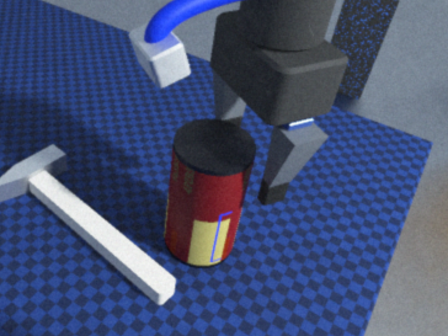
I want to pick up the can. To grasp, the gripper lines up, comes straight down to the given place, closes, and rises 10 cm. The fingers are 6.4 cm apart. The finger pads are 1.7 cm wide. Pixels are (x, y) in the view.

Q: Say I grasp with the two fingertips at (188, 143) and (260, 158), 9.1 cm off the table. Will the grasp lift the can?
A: No
